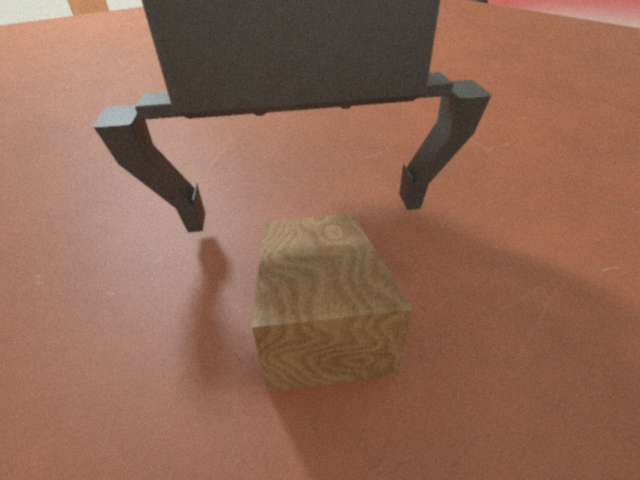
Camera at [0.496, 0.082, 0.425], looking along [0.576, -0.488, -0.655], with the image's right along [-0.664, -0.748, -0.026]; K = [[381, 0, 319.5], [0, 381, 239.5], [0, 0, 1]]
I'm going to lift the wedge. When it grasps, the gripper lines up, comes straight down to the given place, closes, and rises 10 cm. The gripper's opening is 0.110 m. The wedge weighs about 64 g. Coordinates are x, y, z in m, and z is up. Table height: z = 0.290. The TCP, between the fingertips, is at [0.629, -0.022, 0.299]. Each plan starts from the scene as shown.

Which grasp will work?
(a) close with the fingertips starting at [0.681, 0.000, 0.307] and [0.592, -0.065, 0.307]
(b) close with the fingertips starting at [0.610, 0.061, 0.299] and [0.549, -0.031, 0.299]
(b)

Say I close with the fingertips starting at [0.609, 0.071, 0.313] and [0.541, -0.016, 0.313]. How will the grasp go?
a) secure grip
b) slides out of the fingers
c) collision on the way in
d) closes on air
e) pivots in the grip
a

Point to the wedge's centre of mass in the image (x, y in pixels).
[321, 289]

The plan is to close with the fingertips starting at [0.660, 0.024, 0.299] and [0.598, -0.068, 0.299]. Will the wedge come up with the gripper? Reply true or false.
false

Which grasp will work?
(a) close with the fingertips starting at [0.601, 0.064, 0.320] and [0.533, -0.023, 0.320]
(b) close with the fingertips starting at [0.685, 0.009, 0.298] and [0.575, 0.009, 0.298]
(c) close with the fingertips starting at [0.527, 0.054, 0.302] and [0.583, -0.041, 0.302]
(a)

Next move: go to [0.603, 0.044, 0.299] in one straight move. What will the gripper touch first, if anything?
The wedge
